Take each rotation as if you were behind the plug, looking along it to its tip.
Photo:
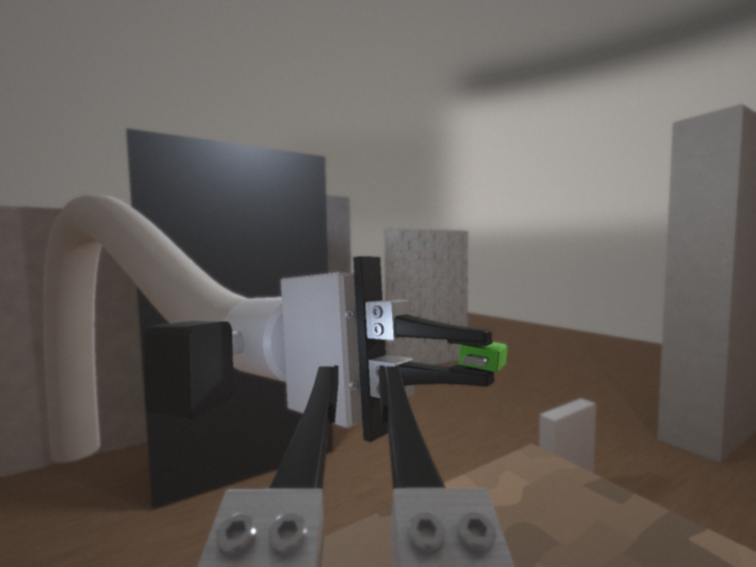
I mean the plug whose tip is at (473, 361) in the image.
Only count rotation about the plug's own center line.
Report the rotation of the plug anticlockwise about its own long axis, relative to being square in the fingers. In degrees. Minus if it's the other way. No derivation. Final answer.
9
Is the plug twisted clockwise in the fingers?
No
